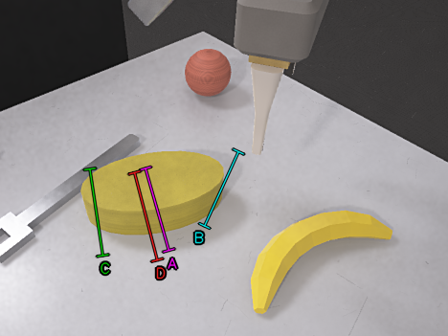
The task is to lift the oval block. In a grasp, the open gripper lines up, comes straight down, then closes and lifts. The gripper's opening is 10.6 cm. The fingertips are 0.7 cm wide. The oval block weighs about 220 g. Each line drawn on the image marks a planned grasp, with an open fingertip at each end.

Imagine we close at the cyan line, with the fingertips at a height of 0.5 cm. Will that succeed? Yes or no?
No
